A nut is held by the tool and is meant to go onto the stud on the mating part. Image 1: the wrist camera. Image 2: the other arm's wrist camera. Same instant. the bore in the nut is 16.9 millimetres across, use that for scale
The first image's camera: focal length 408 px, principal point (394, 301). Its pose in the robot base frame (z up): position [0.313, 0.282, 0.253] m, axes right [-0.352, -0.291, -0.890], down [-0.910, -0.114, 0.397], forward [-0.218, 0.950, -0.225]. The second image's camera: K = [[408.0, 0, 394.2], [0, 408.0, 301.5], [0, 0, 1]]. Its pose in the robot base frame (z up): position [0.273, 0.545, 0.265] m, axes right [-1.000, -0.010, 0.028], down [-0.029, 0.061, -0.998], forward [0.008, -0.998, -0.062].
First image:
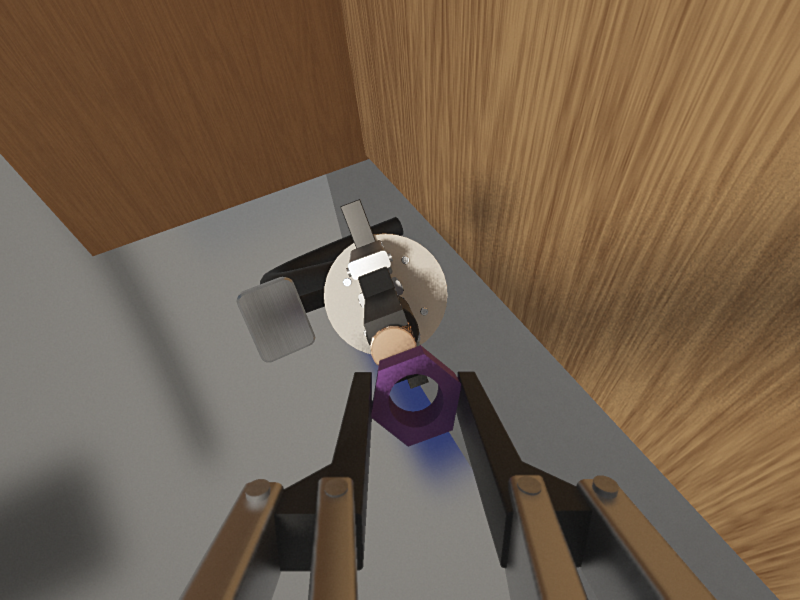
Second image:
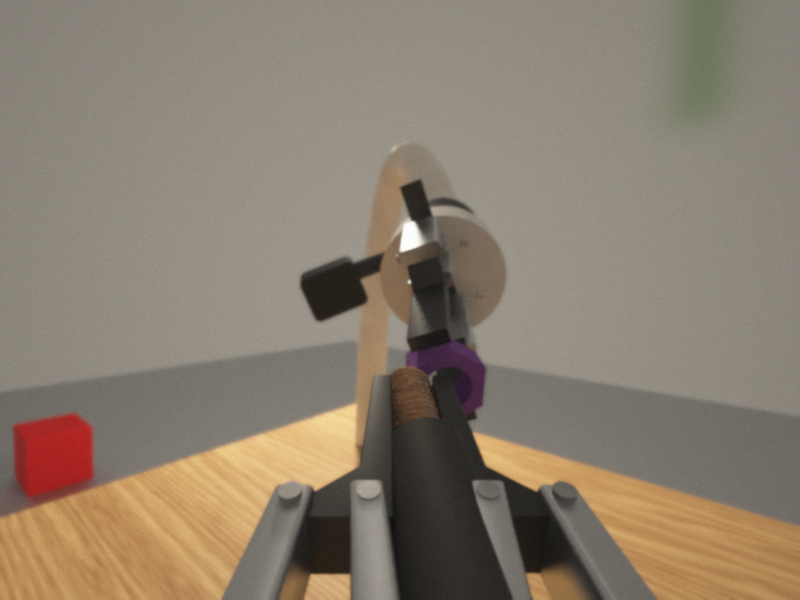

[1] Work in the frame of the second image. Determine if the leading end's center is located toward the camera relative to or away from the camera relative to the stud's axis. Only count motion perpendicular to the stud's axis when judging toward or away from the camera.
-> away
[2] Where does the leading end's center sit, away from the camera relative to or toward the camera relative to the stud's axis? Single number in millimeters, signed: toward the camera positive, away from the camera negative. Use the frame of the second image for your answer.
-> -6.3
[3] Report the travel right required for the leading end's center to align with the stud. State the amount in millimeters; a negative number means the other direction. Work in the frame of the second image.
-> -12.9
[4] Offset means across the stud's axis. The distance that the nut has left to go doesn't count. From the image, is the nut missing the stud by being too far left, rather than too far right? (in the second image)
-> No
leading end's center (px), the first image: (413, 387)
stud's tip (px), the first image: (393, 350)
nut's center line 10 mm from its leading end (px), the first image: (415, 397)
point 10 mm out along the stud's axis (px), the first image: (394, 357)
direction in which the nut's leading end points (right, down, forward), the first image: [-0.02, -0.10, 0.99]
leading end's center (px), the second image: (448, 388)
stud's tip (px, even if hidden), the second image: (406, 386)
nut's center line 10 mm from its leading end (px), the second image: (441, 374)
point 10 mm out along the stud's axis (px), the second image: (403, 372)
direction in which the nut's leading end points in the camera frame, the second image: [0.10, 0.31, -0.95]
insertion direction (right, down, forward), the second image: [0.10, 0.31, -0.95]
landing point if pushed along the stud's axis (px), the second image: (448, 389)
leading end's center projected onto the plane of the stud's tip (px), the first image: (413, 387)
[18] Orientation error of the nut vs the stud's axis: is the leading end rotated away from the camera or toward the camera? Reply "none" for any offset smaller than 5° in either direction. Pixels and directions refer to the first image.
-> none
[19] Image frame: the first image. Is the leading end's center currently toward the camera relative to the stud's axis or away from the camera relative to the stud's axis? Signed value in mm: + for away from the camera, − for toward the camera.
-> 13.7
